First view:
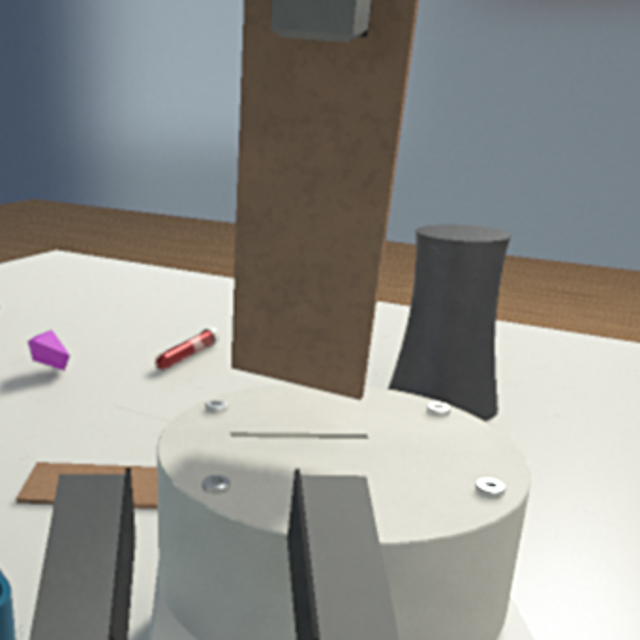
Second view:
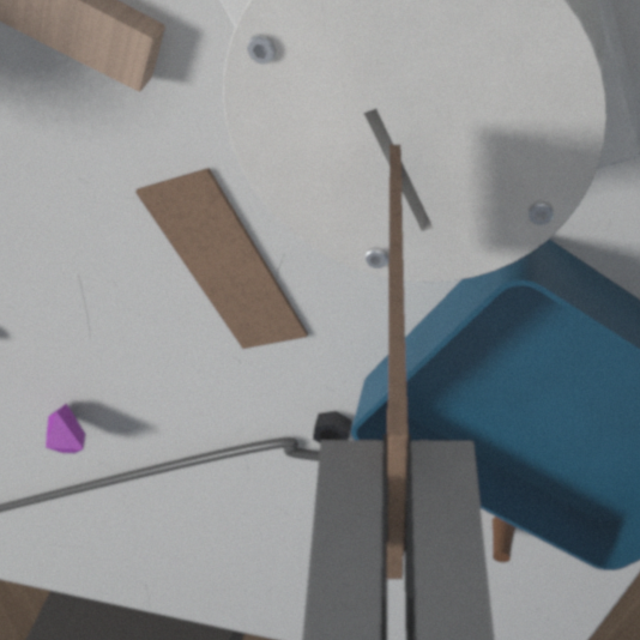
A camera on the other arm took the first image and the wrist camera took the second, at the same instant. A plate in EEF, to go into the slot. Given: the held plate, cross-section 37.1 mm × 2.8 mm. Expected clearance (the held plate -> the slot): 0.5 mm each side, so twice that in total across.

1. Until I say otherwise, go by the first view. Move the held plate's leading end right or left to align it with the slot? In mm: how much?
1.8 mm right
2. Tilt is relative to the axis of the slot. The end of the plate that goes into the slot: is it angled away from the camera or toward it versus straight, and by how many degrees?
Away from the camera, 10°
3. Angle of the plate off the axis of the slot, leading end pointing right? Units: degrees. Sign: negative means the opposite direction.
-1
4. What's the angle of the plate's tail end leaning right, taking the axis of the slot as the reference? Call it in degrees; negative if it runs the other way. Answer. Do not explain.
1
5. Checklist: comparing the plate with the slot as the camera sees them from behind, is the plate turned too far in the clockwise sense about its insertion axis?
Yes
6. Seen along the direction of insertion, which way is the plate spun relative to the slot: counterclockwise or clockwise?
It's spun clockwise.
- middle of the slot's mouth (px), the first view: (299, 435)
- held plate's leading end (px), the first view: (295, 382)
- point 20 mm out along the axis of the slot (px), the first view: (303, 367)
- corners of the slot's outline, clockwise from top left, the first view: (230, 431), (367, 433), (369, 439), (230, 437)
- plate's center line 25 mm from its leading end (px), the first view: (302, 297)
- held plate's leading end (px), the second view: (394, 213)
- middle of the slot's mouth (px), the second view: (400, 173)
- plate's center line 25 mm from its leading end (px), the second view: (394, 269)
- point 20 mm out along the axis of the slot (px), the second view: (388, 217)
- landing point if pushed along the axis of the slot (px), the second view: (403, 179)
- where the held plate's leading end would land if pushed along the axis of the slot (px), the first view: (292, 435)
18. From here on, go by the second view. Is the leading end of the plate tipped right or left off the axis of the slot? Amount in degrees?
8° left
